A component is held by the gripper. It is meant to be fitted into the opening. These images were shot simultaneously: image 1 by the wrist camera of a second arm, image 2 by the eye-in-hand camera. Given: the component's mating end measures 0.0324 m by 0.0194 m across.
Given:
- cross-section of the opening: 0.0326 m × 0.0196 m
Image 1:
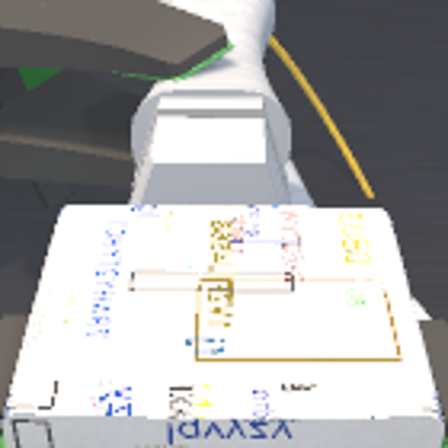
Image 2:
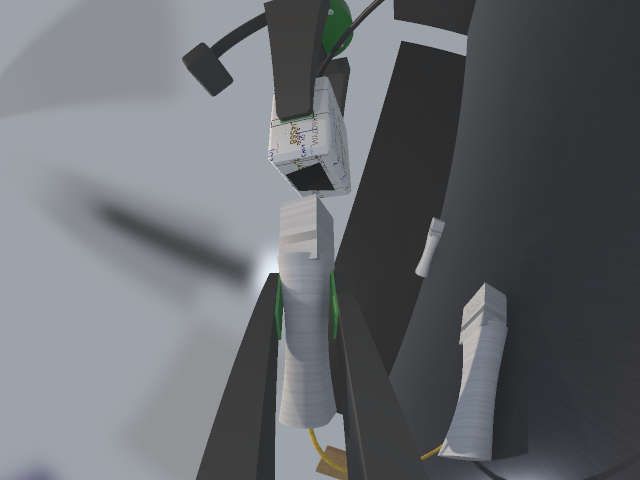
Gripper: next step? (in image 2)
Move the component 1.9 mm to the right and 1.9 mm further from the camera. Then push it straight in.
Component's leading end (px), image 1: [208, 208]
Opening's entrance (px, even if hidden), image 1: [220, 267]
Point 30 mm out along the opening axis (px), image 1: [222, 176]
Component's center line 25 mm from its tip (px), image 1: [210, 142]
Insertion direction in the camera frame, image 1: [0.02, 0.54, -0.84]
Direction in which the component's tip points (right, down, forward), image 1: [0.02, 0.55, -0.83]
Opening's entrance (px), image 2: [310, 180]
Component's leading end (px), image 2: [306, 208]
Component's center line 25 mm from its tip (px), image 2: [306, 258]
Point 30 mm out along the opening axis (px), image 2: [310, 235]
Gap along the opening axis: 16.5 mm
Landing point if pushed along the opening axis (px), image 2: [306, 178]
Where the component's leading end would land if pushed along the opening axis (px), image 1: [206, 261]
